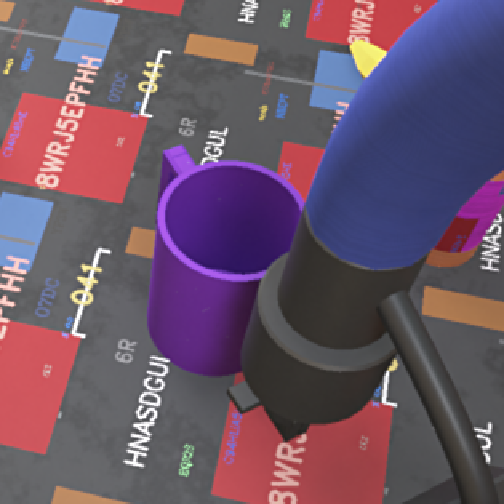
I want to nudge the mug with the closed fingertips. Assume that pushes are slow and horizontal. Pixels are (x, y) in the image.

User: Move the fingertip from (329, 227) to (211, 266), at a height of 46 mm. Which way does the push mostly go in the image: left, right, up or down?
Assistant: left

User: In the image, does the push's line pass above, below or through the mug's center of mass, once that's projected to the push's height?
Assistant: Through it

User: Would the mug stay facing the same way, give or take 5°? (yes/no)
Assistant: yes
